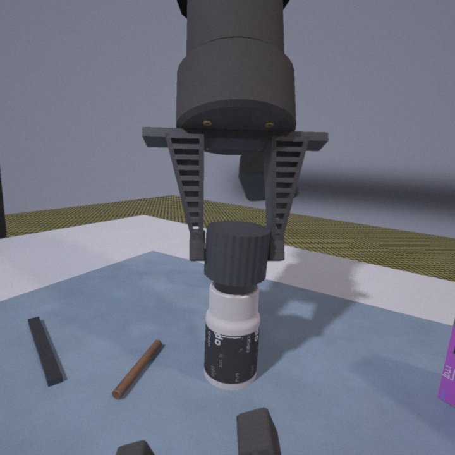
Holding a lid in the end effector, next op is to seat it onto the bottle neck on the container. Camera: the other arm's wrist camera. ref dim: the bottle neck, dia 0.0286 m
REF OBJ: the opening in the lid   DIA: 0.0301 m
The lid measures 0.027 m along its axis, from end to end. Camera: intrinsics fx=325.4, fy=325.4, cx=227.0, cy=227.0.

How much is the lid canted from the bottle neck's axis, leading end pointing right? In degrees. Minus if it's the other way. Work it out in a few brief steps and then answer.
Leading end at [234, 273]
20 mm back along its center line: [237, 240]
If it were straight, that would be at [236, 239]
The difference has a component of 1.1 px right
At about 1.79 px/mm, that's 1.1 / 1.79 = 0.6 mm
Its top leans asin(0.6 / 20) = 2° that way, so its leading end points left
Answer: -2
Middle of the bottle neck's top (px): [234, 286]
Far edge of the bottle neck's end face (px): [234, 277]
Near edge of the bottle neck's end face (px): [233, 296]
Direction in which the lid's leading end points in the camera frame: [-0.07, 0.97, 0.25]
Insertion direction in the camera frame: [-0.04, 0.97, 0.23]
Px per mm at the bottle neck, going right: 1.7
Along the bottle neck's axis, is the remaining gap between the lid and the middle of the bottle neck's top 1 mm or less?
No
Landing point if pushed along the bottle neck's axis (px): [234, 285]
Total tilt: 2°
